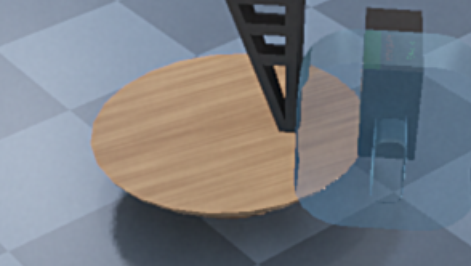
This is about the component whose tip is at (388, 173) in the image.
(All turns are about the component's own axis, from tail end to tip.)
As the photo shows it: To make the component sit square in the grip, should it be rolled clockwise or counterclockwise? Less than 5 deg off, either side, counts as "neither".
neither

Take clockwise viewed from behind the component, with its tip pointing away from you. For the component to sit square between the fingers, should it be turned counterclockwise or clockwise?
Clockwise

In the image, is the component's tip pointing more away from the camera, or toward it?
Toward
